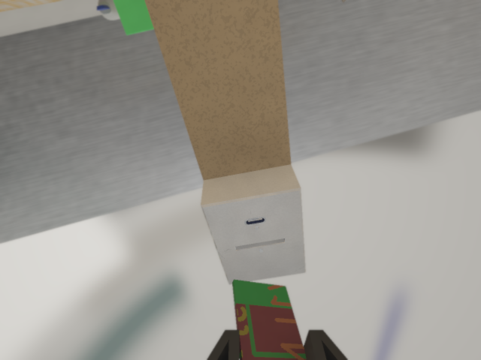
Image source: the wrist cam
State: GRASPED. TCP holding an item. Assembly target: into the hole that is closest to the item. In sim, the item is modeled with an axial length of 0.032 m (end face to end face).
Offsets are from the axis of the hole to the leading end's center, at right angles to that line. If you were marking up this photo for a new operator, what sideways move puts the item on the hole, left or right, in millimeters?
Right, 2.7 mm

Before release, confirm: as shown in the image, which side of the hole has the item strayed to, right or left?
Left

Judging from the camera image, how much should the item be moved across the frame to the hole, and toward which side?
2.7 mm toward the right

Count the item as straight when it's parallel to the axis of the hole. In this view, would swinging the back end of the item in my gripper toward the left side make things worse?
No

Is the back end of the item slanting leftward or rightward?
It slants rightward.

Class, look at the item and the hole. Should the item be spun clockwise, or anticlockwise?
anticlockwise
